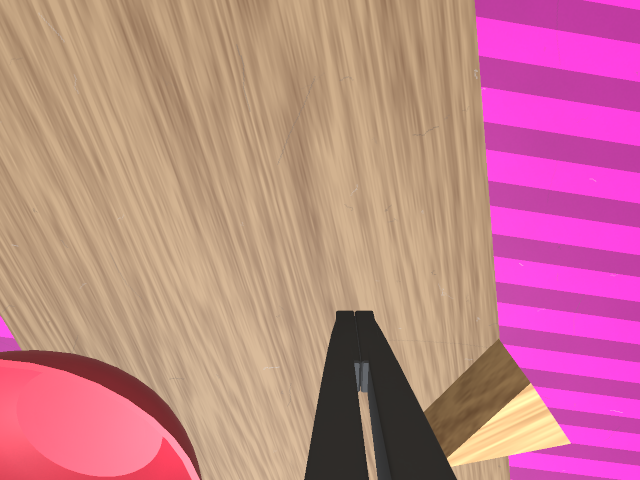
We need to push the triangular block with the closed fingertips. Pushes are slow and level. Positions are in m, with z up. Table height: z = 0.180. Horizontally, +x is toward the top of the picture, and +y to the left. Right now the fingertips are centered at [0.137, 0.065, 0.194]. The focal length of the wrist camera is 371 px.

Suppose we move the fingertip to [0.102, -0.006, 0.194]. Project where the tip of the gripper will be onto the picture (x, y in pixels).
[525, 398]

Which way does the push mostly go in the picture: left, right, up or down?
right

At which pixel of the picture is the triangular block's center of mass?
[495, 407]

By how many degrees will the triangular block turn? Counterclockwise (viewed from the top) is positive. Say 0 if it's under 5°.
-55
